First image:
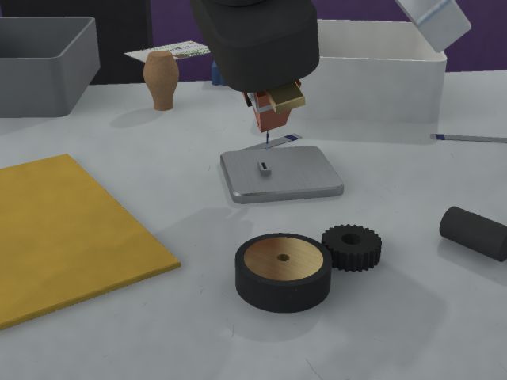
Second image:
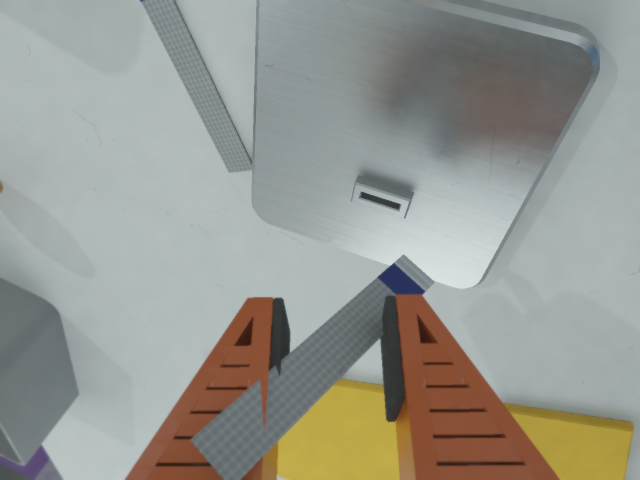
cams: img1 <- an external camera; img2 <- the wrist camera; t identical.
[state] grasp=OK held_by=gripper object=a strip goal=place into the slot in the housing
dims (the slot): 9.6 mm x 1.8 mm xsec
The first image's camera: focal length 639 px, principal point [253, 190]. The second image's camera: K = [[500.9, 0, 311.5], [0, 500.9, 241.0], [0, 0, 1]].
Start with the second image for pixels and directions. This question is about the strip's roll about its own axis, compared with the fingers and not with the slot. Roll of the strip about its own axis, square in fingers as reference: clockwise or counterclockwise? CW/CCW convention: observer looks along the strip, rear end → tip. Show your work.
Across its tip, its midline runs from [402, 255] to [433, 283]
Square in the fingers, that would run from [400, 262] to [436, 276]
So it's rolled about 27° clockwise
So: clockwise

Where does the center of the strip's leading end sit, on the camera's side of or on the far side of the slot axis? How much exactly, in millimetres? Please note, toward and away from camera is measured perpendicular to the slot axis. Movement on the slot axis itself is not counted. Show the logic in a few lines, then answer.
The second image: tip at [418, 269], slot at [379, 201]
The first image: tip at [267, 150], slot at [264, 165]
Let g be the gap along the axis, d the offset away from the second image's camera, and s the offset to the right in the second image
s ≈ 13.0 mm
In the second image it looks 10.1 mm out along the axis: 0.64 g + 0.76 d - 0.06 s = 10.1
In the first image it looks 9.3 mm out along the axis: 0.91 g - 0.07 d - 0.41 s = 9.3
Solving: g = 16.1 mm, d = 0.7 mm
So: far side, 0.7 mm

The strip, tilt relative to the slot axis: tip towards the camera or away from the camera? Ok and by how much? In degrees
away, 5°

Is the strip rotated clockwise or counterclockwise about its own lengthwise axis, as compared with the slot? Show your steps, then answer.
Across its tip, its midline runs from [402, 255] to [433, 283]
Matched to the slot, that would run from [401, 258] to [435, 280]
So it's rolled about 12° clockwise
So: clockwise

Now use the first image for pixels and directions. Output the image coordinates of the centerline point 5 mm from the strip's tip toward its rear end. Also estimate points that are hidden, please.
[267, 141]

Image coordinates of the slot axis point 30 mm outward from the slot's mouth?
[264, 121]

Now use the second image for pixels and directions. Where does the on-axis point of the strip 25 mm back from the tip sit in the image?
[348, 334]

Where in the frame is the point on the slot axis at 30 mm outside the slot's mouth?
[341, 292]

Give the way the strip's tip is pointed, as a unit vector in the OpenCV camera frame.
[0.64, -0.44, 0.63]

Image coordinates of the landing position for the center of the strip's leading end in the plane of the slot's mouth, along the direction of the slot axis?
[432, 221]

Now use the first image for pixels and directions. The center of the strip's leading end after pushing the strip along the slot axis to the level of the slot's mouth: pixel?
[266, 174]

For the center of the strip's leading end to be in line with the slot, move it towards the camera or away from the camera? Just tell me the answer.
away

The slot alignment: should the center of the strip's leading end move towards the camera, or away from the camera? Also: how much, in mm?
away, 12.9 mm
